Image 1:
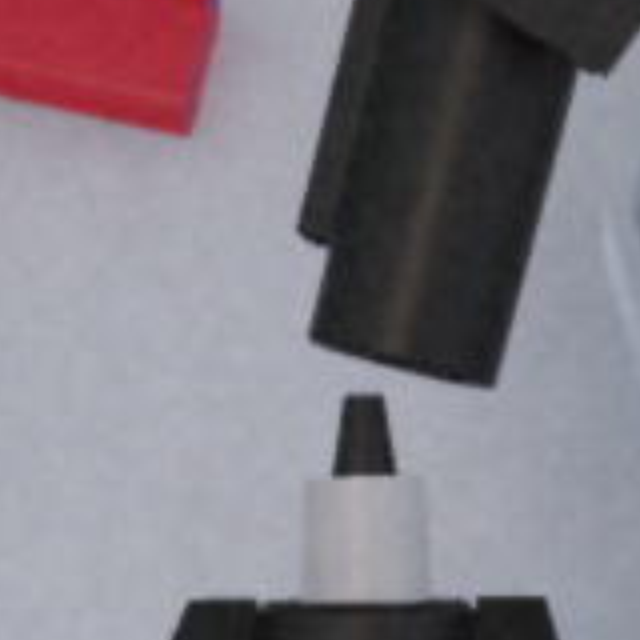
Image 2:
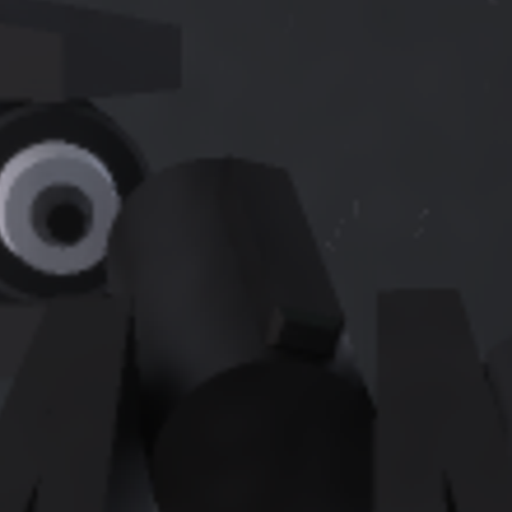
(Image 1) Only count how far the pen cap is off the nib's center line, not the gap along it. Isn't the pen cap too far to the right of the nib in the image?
Yes
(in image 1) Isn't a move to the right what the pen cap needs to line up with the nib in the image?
No
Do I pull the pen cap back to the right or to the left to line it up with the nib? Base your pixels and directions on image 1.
left
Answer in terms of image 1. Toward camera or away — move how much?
8.5 mm toward the camera.
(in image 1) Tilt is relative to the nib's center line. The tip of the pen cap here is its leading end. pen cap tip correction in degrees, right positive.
15
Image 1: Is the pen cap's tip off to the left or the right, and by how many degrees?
The left, 15°
